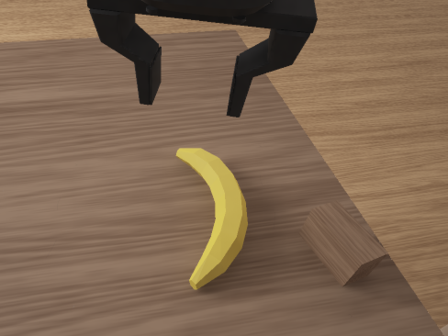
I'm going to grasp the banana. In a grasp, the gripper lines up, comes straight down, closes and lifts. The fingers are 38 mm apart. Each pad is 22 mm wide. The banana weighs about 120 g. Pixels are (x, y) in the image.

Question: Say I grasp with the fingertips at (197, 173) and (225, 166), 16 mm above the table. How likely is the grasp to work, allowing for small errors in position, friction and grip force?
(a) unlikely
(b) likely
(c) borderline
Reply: c
